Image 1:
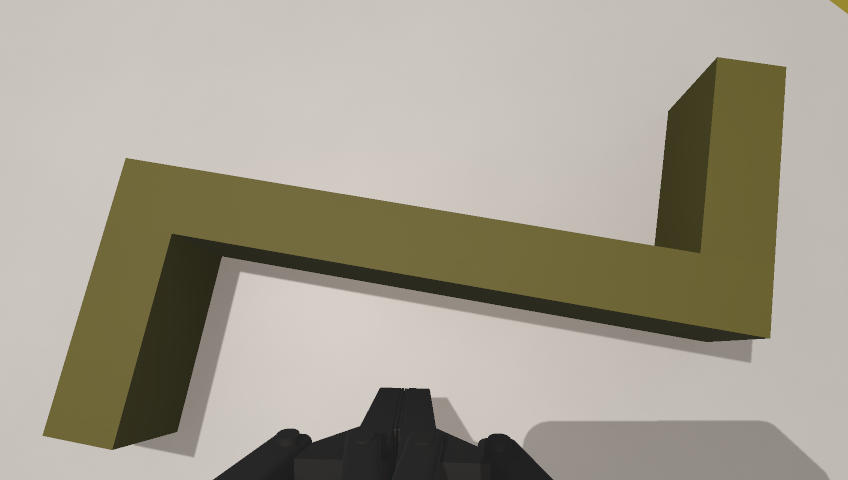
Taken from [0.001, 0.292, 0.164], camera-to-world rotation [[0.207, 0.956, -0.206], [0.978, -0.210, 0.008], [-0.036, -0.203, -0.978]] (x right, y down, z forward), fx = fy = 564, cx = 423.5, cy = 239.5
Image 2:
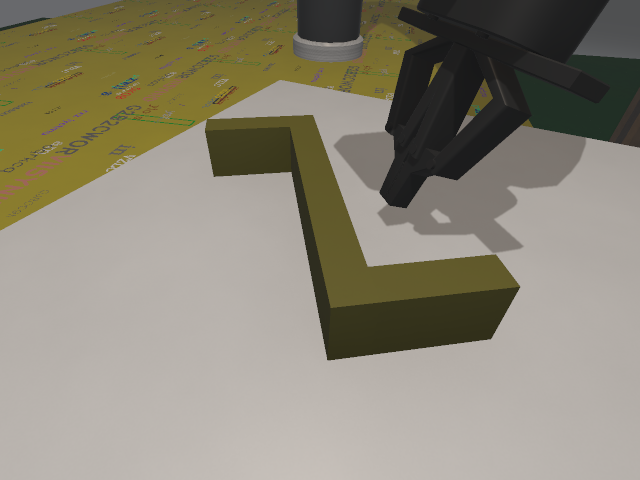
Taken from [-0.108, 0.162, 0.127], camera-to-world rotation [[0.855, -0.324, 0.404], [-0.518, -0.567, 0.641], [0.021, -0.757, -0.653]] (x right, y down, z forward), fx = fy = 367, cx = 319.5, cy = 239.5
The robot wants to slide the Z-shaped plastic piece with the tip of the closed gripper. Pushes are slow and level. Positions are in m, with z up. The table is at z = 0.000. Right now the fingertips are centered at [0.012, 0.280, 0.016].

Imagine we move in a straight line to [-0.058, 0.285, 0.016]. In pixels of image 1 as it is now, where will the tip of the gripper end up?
[372, 151]

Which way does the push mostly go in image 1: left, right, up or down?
up

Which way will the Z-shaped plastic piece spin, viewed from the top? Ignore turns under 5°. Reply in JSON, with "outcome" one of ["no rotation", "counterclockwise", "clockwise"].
{"outcome": "clockwise"}

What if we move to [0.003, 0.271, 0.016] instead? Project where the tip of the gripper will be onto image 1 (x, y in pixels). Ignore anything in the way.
[365, 380]

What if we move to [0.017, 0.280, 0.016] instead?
[408, 428]
